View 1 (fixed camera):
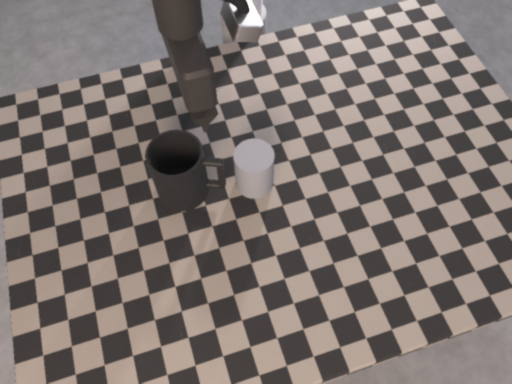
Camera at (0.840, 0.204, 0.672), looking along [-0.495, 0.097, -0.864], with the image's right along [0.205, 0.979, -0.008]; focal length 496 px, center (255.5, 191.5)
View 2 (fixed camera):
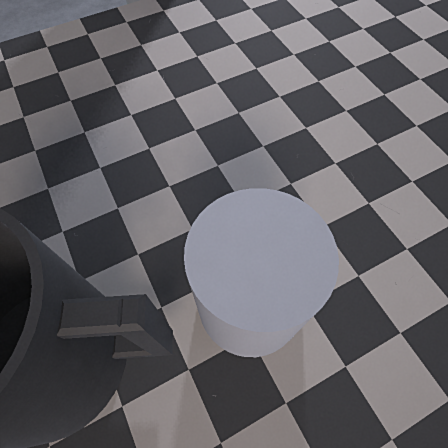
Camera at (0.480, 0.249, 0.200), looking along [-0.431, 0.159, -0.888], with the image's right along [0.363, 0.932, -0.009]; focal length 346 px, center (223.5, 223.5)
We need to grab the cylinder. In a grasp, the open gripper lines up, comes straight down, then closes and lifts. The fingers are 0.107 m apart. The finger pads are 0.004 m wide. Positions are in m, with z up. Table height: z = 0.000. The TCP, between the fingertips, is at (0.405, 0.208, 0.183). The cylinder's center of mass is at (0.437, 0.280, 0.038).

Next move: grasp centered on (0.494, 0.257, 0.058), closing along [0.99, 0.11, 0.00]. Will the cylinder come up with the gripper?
No.
